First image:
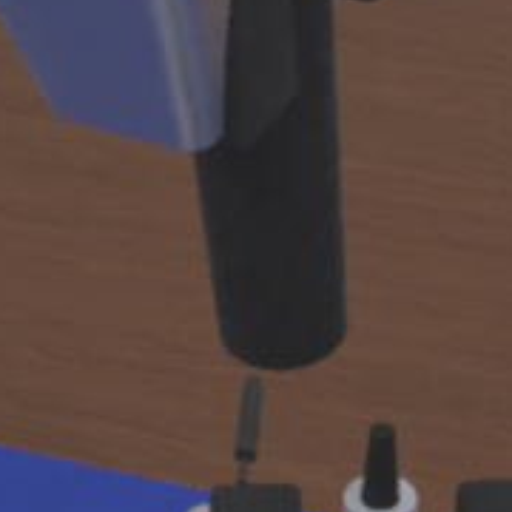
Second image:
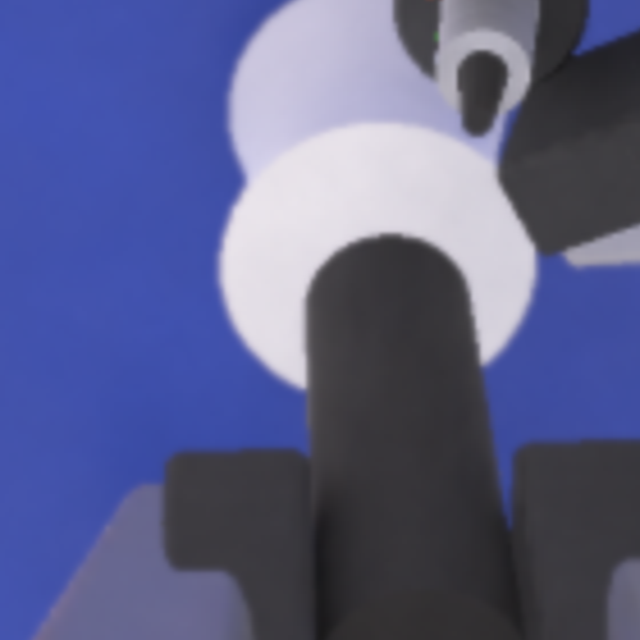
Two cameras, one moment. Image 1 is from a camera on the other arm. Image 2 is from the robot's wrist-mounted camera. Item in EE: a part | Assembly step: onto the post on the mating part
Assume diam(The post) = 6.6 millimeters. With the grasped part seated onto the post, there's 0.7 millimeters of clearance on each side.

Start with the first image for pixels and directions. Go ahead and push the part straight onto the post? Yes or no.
No. Swing the part's rear end 2.5 degrees right and 6.8 degrees farther from the camera, pivoting on its leading end. Shift the part 7.9 mm right and 10.0 mm closer to the camera. Then push it straight on.
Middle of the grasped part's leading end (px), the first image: (283, 327)
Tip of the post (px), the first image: (382, 430)
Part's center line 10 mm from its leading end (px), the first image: (273, 228)
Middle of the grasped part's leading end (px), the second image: (387, 307)
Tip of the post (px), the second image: (477, 122)
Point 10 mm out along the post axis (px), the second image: (469, 196)
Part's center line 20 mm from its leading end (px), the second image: (403, 477)
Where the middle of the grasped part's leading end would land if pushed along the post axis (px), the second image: (390, 286)
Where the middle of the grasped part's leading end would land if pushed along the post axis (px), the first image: (284, 354)
